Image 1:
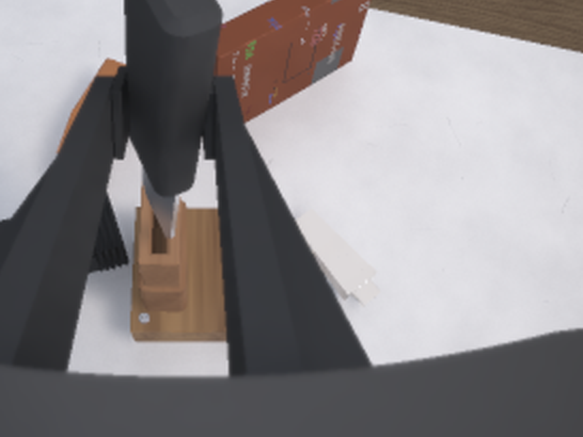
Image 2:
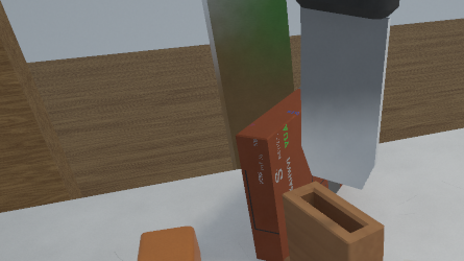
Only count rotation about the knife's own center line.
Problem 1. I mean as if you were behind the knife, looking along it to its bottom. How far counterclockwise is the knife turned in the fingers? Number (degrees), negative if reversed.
25

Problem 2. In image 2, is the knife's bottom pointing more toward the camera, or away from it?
Away

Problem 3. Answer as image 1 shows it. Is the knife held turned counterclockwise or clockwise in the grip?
Counterclockwise

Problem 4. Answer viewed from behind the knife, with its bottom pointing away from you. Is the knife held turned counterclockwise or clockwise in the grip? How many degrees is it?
25° counterclockwise

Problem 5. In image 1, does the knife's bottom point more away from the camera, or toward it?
Away

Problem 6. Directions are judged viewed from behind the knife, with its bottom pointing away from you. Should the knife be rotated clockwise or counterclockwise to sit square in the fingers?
Clockwise
